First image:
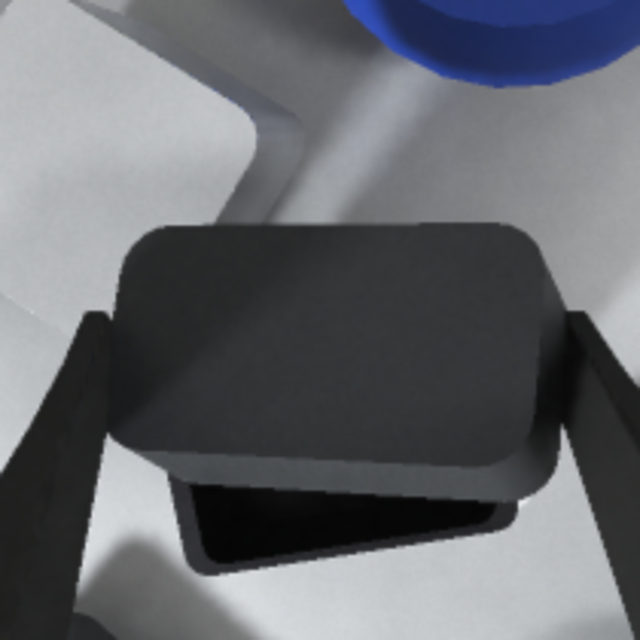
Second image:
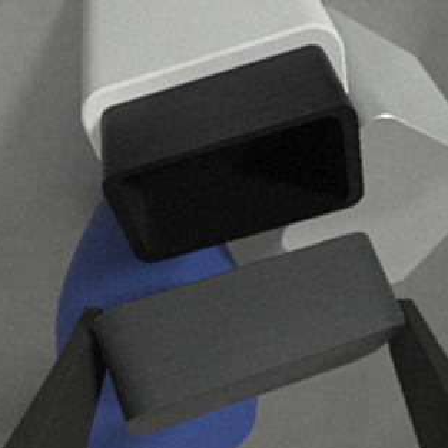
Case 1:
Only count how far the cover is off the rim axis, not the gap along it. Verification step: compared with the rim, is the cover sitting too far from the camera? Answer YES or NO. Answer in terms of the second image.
YES
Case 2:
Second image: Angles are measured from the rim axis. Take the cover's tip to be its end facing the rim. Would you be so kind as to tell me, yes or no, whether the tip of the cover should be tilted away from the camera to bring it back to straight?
Yes
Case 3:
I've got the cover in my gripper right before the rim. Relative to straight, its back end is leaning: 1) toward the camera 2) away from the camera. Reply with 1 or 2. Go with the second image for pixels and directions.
2
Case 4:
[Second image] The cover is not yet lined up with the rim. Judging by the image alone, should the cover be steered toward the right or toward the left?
Toward the right
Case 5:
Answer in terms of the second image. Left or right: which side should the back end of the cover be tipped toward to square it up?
Left
